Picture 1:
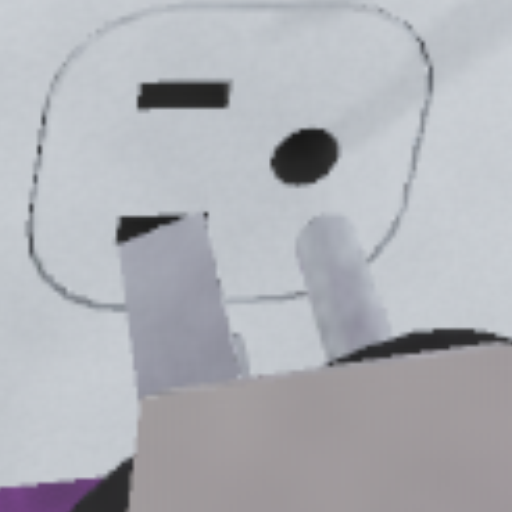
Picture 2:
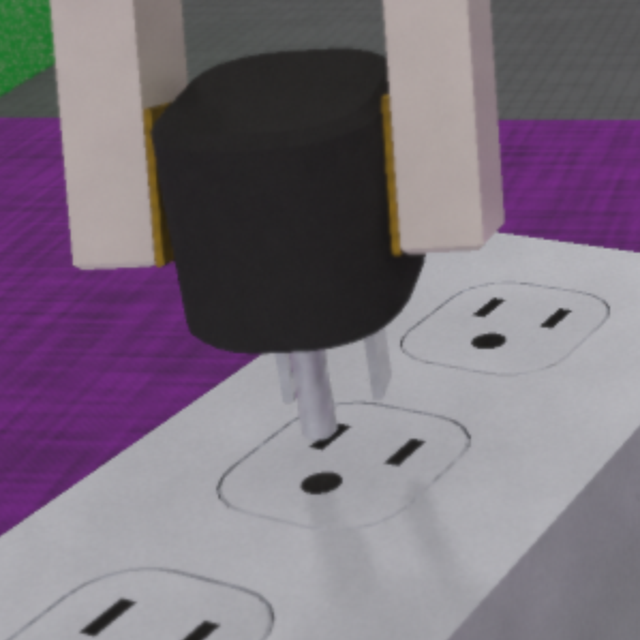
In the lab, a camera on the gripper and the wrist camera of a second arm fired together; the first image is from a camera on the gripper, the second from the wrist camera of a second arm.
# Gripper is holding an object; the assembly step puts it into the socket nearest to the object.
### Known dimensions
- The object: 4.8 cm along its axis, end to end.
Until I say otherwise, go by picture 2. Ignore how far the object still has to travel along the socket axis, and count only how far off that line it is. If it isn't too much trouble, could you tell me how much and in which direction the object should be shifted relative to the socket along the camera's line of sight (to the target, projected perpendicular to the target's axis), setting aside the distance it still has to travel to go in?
1.2 mm toward the camera

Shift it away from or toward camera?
Toward

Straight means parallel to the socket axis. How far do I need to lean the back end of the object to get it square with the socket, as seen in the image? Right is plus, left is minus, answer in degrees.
2°

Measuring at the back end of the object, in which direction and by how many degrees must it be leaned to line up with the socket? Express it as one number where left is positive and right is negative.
-2°

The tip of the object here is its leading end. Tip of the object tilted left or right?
Right

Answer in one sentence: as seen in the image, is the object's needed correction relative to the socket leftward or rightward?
Its needed correction is rightward.

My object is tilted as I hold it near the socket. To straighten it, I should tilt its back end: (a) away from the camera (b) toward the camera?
a

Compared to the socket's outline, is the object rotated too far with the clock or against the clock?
against

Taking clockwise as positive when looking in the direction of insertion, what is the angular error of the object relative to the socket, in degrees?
-22°
